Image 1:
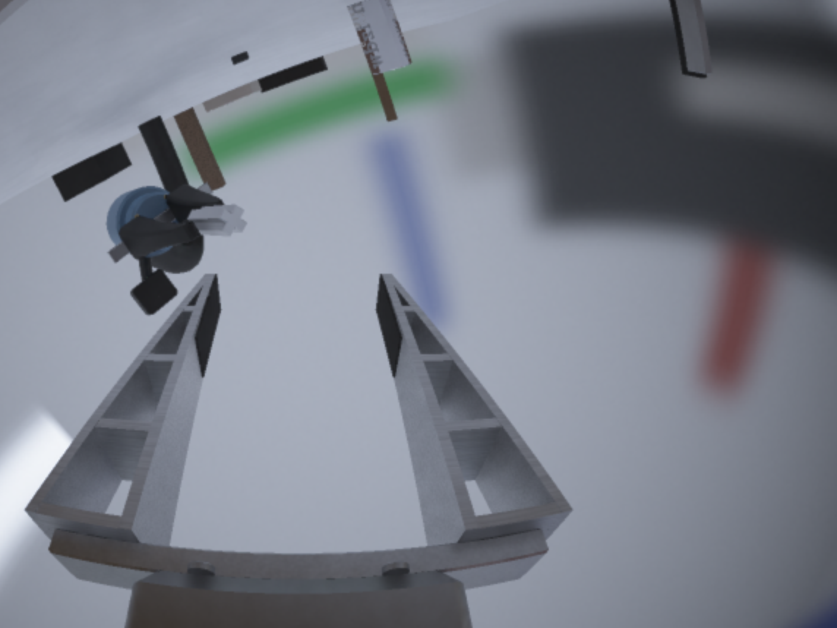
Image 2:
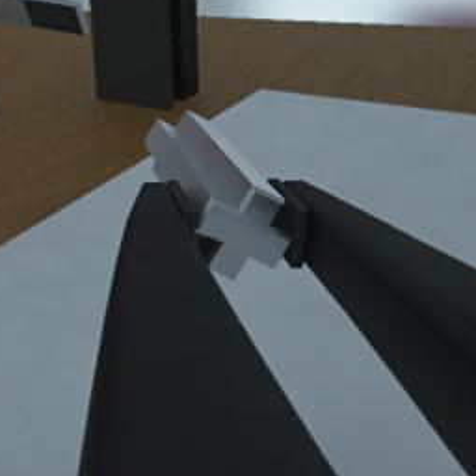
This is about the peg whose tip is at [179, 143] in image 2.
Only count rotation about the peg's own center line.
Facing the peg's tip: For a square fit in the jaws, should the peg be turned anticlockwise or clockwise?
clockwise

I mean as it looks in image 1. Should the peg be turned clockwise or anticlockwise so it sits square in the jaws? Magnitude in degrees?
28° clockwise

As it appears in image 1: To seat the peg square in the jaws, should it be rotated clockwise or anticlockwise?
clockwise

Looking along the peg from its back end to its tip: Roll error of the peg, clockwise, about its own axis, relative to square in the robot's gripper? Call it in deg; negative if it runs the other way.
28
